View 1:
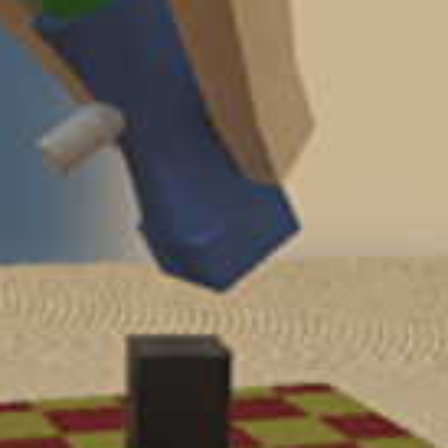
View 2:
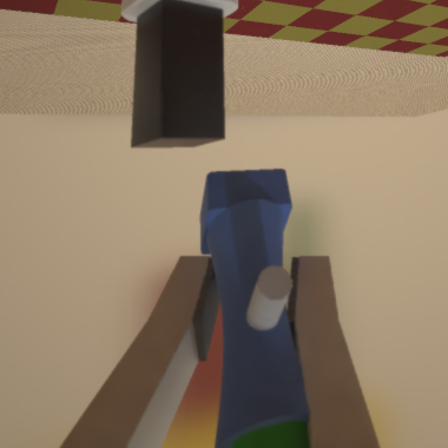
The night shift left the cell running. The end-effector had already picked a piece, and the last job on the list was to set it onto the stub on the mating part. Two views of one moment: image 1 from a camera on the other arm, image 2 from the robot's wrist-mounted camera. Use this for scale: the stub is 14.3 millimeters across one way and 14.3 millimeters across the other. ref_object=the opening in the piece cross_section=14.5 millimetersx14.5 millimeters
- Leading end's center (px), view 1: (230, 250)
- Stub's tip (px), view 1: (178, 344)
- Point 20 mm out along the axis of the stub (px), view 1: (182, 212)
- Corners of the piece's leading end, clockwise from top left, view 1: (158, 272), (237, 208), (305, 227), (222, 296)
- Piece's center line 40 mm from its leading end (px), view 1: (125, 37)
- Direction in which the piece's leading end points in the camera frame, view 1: [0.37, 0.71, 0.61]
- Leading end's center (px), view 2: (242, 192)
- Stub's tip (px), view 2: (178, 143)
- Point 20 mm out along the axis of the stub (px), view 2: (176, 250)
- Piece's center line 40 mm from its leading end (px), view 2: (261, 383)
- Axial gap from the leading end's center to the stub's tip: 10.5 mm
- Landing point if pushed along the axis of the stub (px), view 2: (241, 149)
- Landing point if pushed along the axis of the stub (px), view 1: (228, 312)
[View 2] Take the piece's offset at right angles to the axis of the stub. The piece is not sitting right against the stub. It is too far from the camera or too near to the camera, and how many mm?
Too far from the camera, by 22.6 mm.
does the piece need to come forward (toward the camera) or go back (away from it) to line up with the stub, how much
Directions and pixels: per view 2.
forward, 22.6 mm
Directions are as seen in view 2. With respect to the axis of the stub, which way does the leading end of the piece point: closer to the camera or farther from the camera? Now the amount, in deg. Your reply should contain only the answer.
Farther, 33 degrees
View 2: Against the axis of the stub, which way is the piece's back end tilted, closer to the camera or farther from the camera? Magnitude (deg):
Closer, 33 degrees
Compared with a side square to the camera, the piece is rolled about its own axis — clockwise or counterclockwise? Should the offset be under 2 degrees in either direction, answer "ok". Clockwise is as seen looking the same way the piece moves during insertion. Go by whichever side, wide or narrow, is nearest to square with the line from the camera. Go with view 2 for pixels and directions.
Clockwise
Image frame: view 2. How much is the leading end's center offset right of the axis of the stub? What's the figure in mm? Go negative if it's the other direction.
+13.9
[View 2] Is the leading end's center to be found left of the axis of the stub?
No
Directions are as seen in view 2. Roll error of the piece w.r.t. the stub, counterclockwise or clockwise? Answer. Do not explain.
Counterclockwise
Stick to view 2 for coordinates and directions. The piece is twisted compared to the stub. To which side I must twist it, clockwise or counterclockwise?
Clockwise
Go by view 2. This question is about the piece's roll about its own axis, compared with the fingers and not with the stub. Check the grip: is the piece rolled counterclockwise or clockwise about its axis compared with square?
Clockwise
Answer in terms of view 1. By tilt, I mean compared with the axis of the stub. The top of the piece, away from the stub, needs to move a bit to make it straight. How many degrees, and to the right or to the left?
25° to the right
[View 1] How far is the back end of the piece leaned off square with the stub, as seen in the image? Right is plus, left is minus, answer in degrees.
-25°
